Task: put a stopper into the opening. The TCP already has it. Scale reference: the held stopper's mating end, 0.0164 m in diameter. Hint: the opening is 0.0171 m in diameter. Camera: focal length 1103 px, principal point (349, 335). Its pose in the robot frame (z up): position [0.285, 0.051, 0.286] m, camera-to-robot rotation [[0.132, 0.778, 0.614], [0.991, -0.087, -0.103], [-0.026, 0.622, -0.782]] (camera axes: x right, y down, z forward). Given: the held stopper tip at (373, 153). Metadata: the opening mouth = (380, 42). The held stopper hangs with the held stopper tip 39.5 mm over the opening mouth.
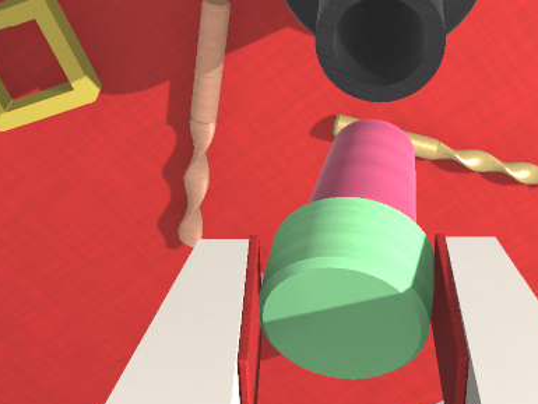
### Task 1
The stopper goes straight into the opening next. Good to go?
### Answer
No. Swing the stopper's rear end 6 degrees right and 8 degrees to the near side, pivoting on its tip. Shift the stopper 1 mm right and 1 mm to the near side. Then push it straight in.

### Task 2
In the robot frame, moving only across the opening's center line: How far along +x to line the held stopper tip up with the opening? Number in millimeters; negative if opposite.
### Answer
-1

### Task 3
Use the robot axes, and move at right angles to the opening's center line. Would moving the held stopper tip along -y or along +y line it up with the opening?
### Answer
+y

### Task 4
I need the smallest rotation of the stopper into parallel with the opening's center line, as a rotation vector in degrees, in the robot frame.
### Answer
[-7, -8, 0]

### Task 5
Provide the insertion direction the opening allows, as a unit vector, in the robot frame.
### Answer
[0.00, 0.00, -1.00]

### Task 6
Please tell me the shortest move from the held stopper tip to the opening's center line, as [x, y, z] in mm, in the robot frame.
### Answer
[-0.6, 0.9, 0.0]
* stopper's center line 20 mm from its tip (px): (357, 240)
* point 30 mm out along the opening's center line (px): (379, 120)
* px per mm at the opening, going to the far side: 5.2
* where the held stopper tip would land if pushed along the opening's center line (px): (375, 46)
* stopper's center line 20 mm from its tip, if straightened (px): (372, 224)
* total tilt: 10 degrees
